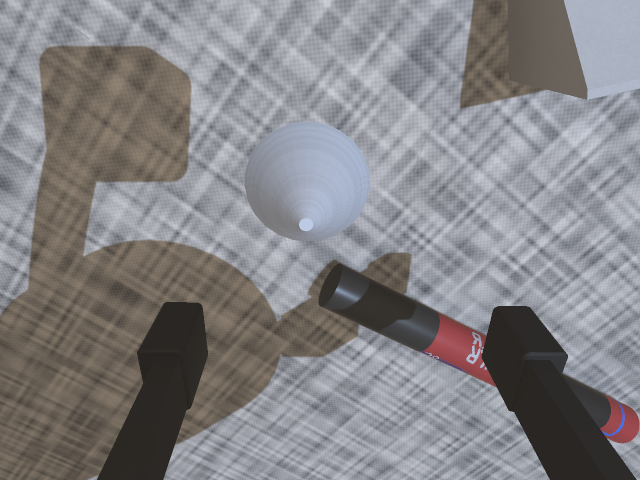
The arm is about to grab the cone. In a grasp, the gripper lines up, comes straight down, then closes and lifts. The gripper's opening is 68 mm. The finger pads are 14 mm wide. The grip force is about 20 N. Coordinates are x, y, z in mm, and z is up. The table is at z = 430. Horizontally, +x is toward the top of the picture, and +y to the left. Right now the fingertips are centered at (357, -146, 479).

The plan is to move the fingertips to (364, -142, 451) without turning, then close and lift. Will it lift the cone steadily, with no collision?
No.

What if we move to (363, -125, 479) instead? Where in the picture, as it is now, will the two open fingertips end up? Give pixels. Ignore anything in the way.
(113, 311) and (404, 314)
